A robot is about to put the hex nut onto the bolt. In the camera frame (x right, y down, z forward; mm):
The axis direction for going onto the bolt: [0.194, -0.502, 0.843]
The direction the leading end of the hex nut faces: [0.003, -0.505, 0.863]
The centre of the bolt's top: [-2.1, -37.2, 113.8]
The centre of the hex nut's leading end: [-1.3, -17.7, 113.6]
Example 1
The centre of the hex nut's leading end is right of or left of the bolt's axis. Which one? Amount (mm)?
2.8 mm right
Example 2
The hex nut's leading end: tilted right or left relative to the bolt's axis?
Left
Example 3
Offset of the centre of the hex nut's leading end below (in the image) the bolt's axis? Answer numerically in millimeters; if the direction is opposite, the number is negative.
+16.6
